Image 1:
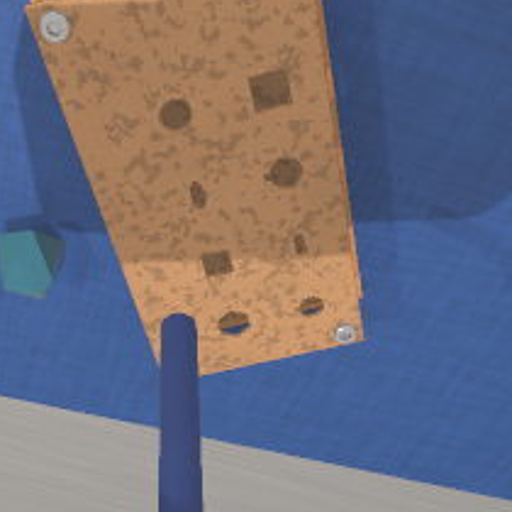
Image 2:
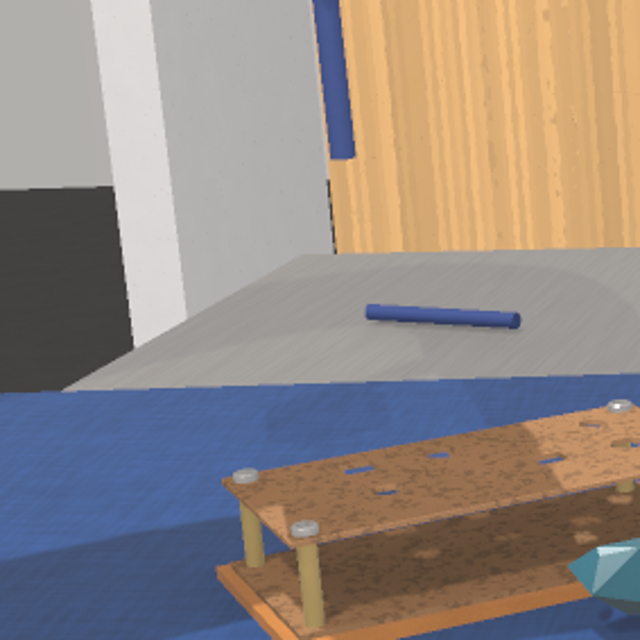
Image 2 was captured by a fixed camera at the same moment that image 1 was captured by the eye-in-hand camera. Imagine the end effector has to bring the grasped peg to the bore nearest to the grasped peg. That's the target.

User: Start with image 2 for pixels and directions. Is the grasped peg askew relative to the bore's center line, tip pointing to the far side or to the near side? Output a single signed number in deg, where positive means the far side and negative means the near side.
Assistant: 1.2
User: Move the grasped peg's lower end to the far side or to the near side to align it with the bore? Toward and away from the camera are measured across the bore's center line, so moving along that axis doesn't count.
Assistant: Far side
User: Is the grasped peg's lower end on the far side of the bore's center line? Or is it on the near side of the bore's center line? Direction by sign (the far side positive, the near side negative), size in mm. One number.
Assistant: -1.9
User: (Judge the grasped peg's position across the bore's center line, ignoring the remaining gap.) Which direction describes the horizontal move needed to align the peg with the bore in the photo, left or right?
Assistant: Right
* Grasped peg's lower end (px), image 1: (178, 327)
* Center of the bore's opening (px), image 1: (176, 116)
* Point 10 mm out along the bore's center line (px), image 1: (177, 136)
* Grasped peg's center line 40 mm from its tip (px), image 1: (180, 501)
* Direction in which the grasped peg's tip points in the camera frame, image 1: [0.00, -0.71, 0.70]
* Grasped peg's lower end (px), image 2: (343, 157)
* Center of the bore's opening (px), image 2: (388, 489)
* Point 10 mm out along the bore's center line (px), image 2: (384, 451)
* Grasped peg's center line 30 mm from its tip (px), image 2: (329, 35)
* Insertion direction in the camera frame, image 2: [0.08, 0.96, 0.25]
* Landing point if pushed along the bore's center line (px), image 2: (376, 492)
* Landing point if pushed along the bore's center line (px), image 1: (169, 104)
